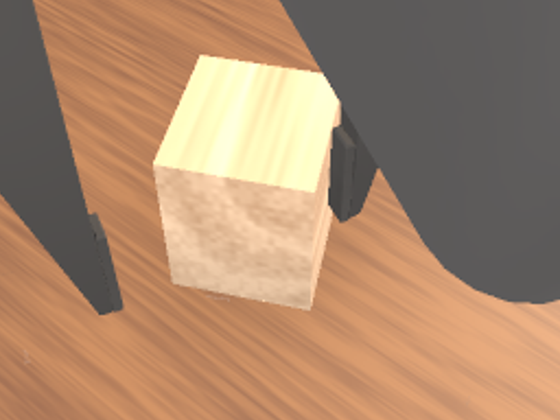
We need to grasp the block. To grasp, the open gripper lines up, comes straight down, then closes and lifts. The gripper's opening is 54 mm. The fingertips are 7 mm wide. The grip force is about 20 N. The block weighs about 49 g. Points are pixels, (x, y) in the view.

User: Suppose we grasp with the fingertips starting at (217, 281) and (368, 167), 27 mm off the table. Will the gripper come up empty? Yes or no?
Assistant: Yes
